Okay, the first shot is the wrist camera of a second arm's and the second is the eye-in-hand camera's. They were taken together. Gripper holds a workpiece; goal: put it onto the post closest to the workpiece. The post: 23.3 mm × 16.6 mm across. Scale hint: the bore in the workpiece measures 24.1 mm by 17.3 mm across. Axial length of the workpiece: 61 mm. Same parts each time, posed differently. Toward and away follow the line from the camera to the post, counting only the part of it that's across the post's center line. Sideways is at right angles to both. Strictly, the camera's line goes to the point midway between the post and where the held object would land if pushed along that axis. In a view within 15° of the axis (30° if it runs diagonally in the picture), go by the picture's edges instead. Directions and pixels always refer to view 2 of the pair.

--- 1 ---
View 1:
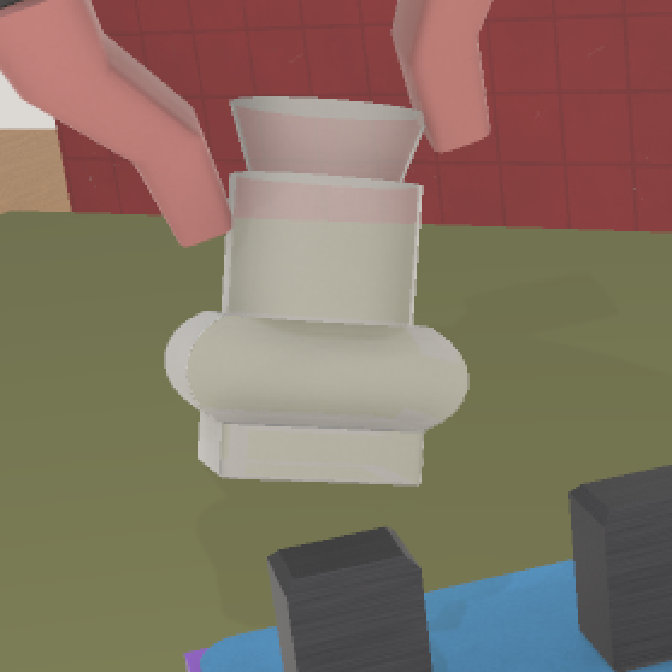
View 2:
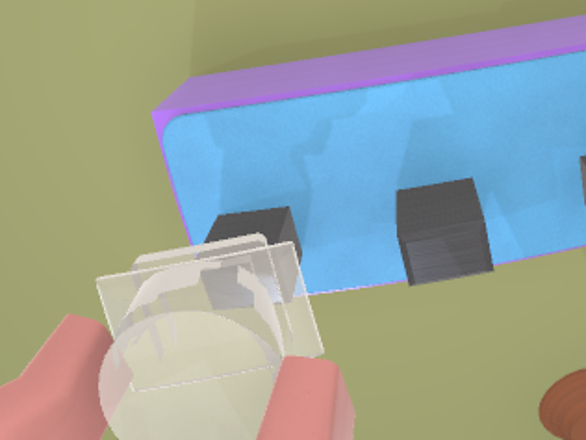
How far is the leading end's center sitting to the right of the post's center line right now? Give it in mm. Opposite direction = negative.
-6
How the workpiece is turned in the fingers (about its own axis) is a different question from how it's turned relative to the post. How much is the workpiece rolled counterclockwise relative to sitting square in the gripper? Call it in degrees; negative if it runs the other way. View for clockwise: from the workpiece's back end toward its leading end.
12

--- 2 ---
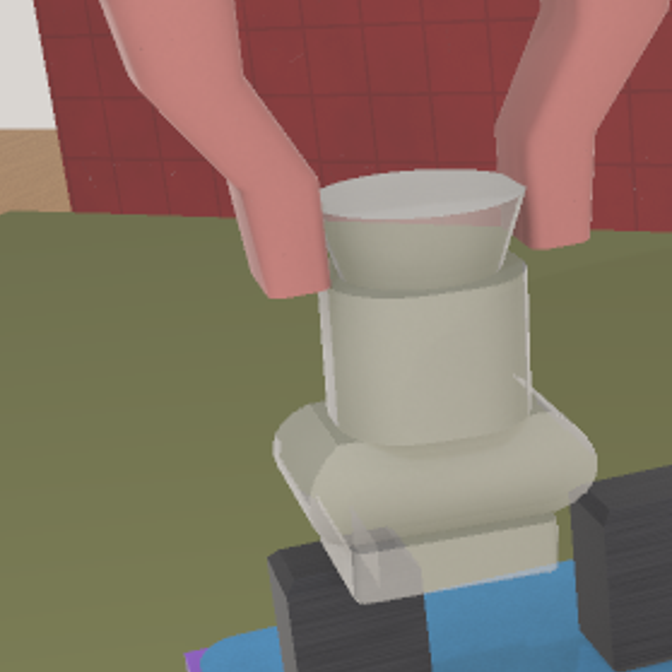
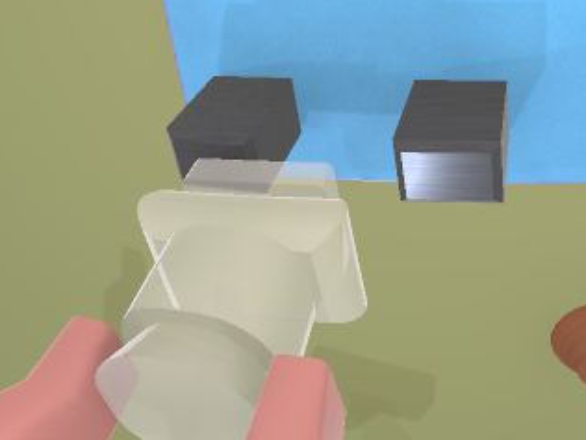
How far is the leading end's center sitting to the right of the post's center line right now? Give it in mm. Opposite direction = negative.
17
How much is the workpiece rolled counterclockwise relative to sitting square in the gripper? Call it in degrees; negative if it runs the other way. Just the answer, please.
0

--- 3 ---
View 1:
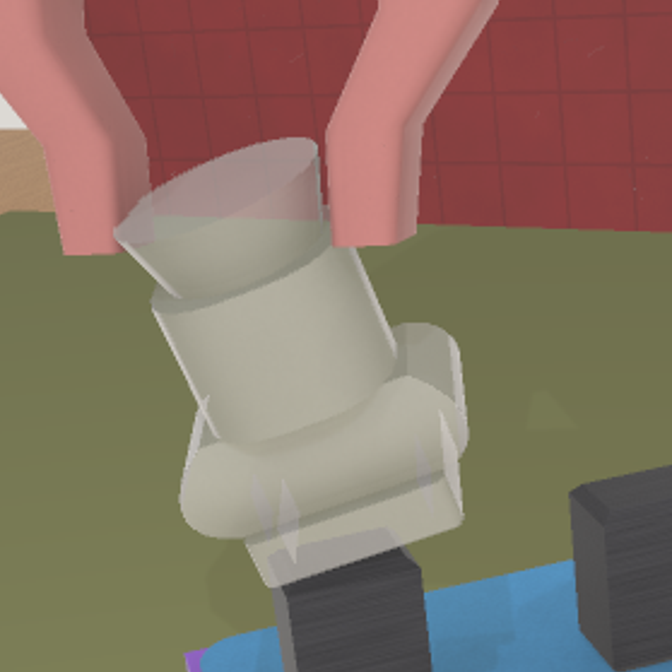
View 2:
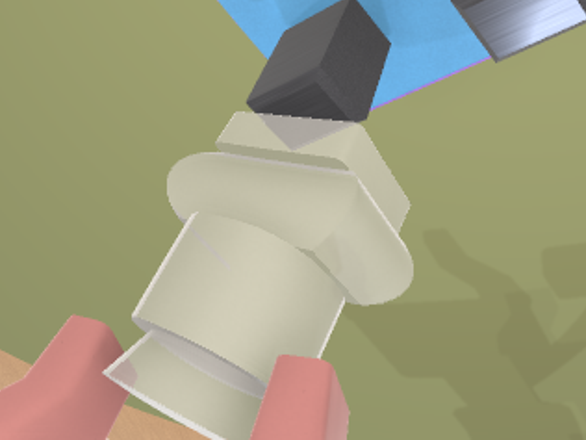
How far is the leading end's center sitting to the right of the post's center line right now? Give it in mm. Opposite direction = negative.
7
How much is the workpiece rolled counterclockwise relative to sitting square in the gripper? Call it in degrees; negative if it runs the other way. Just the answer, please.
13

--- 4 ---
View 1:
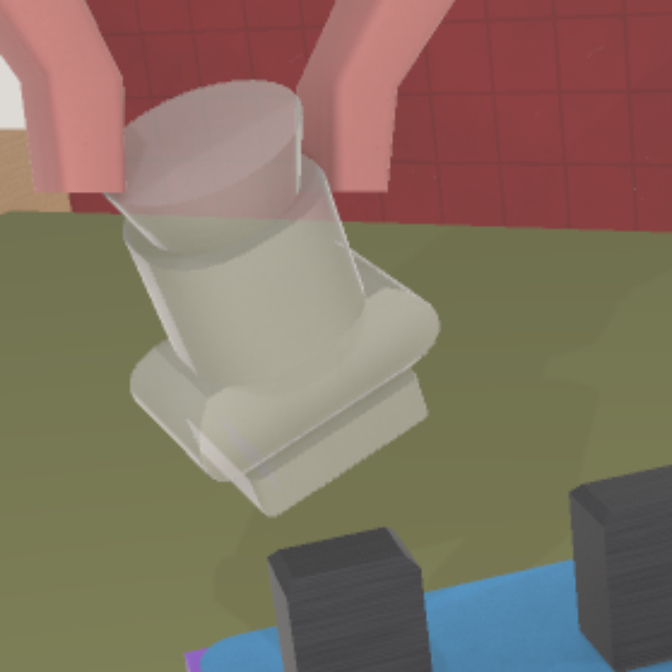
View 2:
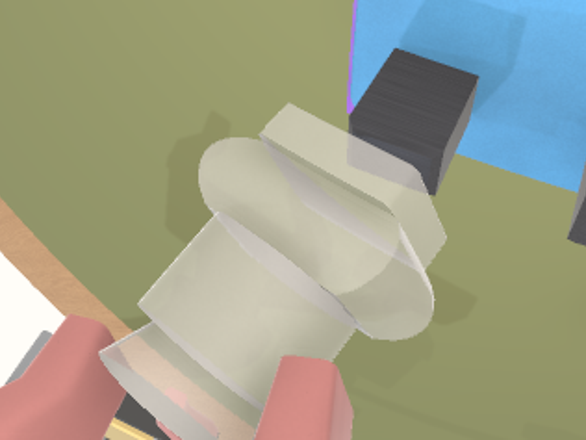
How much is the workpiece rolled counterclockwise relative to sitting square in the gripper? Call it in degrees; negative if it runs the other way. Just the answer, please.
6
